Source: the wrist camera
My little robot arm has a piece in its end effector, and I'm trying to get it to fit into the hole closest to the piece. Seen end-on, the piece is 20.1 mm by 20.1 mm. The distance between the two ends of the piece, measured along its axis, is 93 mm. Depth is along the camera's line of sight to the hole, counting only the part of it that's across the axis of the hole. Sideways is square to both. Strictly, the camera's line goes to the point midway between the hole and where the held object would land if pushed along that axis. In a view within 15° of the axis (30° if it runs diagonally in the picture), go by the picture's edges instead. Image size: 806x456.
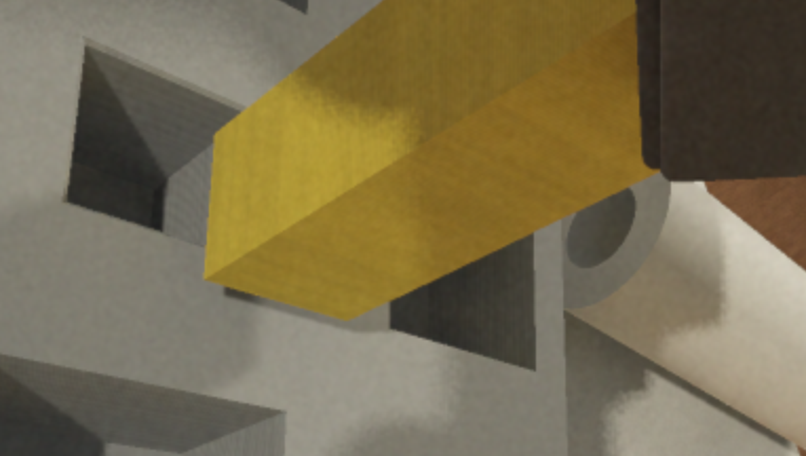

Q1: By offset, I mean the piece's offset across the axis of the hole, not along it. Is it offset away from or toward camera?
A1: Away

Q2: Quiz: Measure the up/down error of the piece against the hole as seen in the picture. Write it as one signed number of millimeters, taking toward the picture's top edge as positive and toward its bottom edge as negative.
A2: -15.6 mm
